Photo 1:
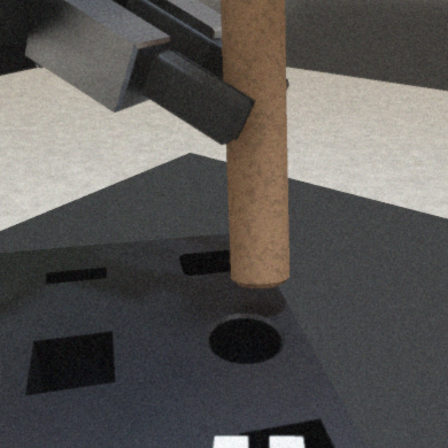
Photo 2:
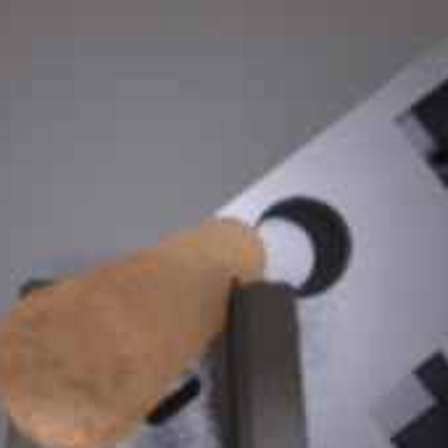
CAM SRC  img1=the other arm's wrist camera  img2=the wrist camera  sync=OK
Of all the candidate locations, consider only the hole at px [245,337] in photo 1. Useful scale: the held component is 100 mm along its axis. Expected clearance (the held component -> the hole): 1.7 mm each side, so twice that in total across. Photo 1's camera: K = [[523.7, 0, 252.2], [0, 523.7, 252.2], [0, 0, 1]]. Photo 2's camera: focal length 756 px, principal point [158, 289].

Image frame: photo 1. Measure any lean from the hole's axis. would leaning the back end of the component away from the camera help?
no

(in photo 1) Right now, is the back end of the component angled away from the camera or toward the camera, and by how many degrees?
Away from the camera, 19 degrees

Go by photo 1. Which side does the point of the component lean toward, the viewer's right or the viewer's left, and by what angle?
The viewer's right, 4°

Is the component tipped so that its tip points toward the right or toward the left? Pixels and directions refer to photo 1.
Its tip points toward the right.

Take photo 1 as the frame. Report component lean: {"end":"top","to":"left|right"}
{"end":"top","to":"left"}

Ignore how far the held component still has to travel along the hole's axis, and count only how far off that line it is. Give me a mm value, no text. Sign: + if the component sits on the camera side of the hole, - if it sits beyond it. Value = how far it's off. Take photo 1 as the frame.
-19.3

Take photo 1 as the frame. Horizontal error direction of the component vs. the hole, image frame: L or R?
R

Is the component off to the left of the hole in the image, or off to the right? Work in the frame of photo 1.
It's off to the right.

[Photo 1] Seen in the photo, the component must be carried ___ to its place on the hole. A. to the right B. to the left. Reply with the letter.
B
